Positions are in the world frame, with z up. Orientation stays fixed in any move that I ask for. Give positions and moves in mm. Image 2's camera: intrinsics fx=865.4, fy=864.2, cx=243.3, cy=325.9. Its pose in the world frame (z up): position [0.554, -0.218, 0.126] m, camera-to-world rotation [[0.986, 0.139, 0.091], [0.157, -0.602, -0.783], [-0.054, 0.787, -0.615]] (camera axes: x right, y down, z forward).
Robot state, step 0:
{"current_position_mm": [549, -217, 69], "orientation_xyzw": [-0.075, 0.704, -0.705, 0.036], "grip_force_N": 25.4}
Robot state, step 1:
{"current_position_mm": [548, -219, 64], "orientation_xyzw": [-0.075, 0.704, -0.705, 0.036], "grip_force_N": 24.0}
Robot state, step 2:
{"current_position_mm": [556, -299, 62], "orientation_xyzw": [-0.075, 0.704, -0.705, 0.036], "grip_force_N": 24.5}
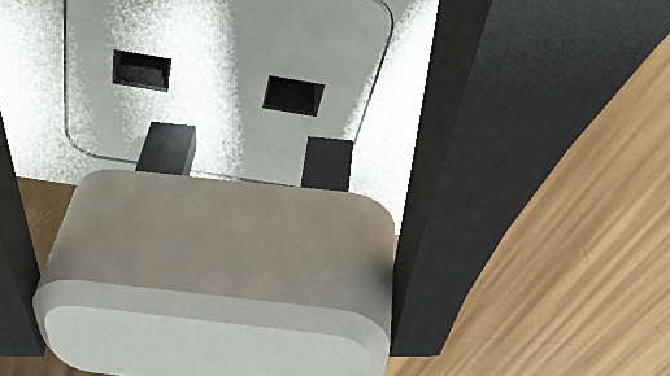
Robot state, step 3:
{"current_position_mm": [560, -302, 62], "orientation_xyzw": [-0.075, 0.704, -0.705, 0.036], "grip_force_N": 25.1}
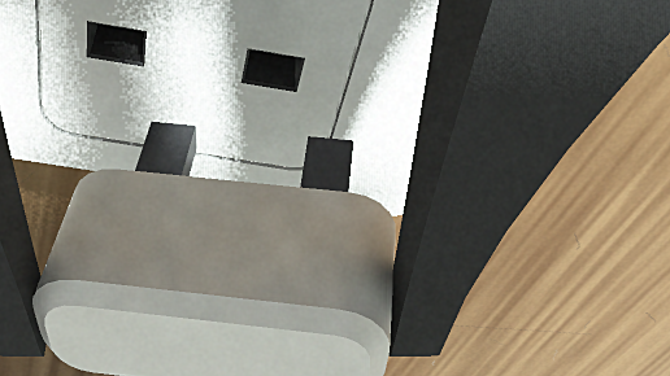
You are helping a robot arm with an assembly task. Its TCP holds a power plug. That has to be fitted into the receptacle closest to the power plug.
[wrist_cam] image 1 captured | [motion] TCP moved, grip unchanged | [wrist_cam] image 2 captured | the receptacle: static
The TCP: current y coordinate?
-302

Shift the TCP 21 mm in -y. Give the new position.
[560, -323, 62]

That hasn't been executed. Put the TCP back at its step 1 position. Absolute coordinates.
[548, -219, 64]

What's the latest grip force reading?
25.1 N
